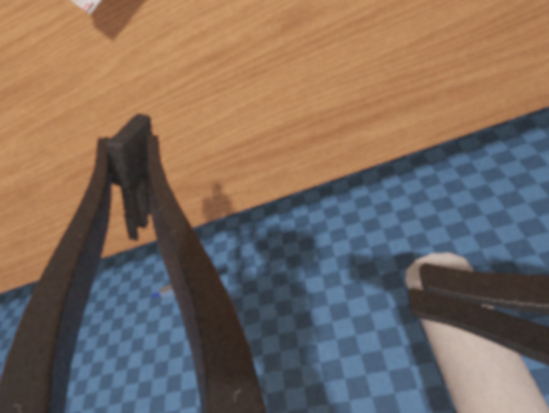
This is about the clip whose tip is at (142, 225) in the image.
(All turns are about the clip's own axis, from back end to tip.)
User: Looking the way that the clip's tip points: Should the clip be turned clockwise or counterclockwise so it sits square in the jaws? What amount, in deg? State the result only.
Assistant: Counterclockwise, 29 deg
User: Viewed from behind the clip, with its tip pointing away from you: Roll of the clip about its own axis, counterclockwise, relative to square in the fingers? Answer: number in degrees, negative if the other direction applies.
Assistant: -29
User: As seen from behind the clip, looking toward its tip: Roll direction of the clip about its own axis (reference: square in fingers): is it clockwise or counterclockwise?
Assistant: Clockwise
